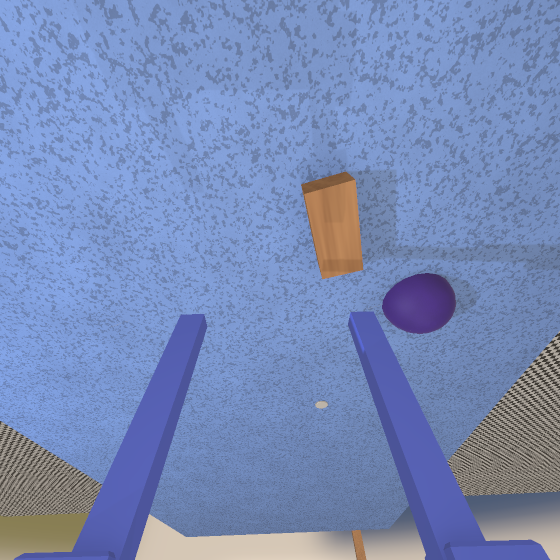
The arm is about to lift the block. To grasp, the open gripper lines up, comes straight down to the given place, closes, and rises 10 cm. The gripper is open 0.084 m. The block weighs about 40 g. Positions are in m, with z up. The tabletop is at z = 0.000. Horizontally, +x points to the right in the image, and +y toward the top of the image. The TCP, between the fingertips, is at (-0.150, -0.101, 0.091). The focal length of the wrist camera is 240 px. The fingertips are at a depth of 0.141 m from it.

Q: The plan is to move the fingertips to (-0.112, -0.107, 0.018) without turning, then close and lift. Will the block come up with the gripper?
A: Yes.

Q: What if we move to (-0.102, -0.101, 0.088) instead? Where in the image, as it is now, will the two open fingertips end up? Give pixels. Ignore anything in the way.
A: (288, 314) and (426, 312)

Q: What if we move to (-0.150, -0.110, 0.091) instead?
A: (209, 330) and (347, 328)

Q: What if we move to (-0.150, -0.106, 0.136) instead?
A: (185, 400) and (371, 396)

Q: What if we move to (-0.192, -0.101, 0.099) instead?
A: (126, 330) and (277, 328)

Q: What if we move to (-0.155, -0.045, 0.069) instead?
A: (188, 213) and (346, 212)

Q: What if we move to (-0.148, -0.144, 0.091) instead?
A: (220, 364) and (341, 362)

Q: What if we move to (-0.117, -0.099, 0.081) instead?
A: (262, 306) and (397, 304)
